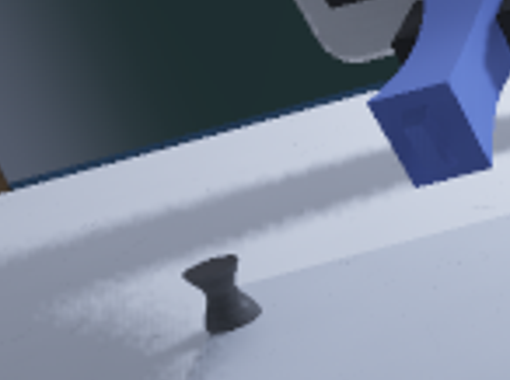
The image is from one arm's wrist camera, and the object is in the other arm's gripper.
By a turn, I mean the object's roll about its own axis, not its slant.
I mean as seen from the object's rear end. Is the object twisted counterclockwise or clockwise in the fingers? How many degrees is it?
0°
